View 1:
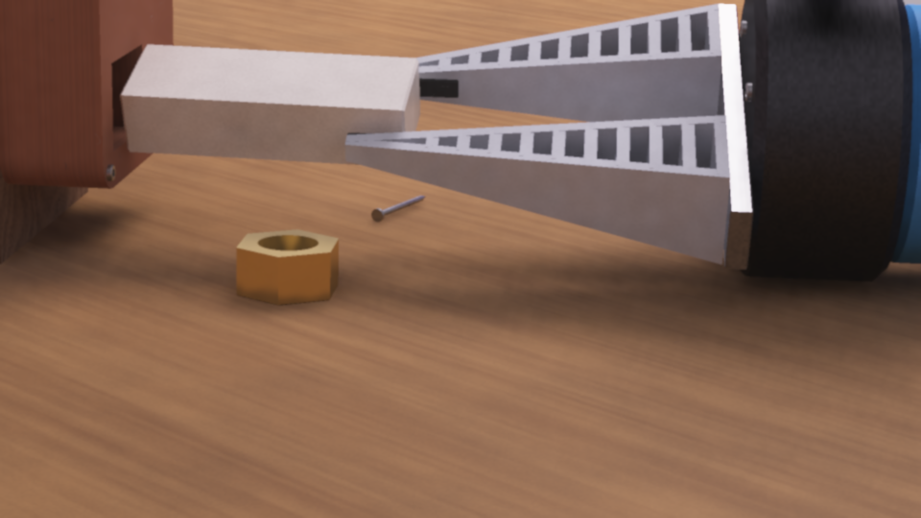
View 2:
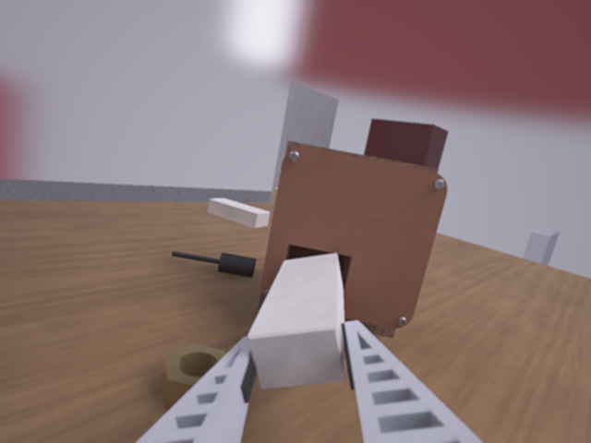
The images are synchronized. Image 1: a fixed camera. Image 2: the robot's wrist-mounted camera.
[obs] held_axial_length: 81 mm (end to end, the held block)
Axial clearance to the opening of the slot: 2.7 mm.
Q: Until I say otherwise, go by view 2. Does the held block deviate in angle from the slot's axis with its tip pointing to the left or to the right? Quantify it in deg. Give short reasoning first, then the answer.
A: Tip at (313, 273)
50 mm back along its center line: (305, 314)
If it were straight, that would be at (310, 315)
The difference has a component of 4.7 px to the left
At about 2.5 px/mm, that's 4.7 / 2.5 = 1.9 mm
Its back end leans asin(1.9 / 50) = 2° that way, so its tip points to the right
Answer: 2° right
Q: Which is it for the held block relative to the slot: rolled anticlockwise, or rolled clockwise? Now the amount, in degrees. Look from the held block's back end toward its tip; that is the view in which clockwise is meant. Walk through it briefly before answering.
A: Across its tip, its midline runs from (289, 276) to (338, 269)
Matched to the slot, that would run from (289, 268) to (338, 278)
So it's rolled about 21° anticlockwise
Answer: 21° anticlockwise
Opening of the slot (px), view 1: (128, 96)
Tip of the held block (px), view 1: (136, 97)
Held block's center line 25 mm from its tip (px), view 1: (220, 102)
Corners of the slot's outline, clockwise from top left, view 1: (111, 63), (142, 44), (143, 127), (113, 151)
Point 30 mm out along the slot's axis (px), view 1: (229, 101)
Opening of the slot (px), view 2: (315, 272)
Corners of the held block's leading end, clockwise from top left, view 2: (286, 261), (335, 254), (341, 285), (292, 292)
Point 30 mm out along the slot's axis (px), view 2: (314, 293)
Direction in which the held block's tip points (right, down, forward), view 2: [0.11, -0.19, 0.98]
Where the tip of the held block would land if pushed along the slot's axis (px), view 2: (313, 271)
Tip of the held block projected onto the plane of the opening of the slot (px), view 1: (127, 97)
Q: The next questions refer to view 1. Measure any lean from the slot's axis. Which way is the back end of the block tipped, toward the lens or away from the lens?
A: Toward the lens
